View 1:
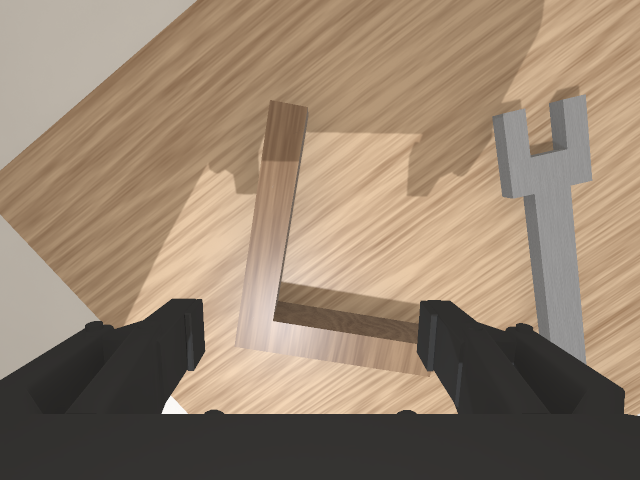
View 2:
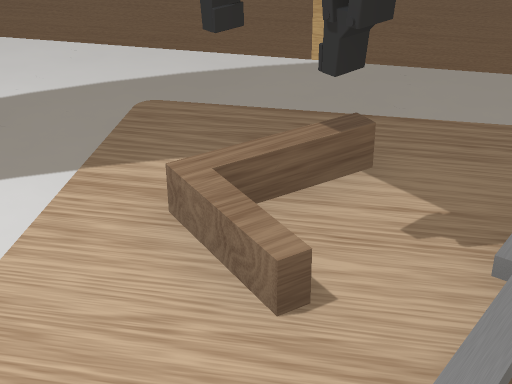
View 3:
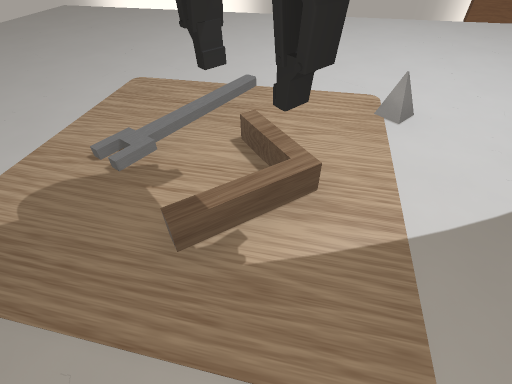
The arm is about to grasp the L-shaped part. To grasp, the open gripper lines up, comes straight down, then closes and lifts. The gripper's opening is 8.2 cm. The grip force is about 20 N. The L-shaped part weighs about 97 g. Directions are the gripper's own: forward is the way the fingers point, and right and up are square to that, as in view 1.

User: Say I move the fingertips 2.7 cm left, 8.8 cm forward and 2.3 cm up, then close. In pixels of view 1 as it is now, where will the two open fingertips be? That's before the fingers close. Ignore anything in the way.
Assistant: [200, 226] and [336, 228]

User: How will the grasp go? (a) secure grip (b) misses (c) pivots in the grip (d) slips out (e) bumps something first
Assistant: a
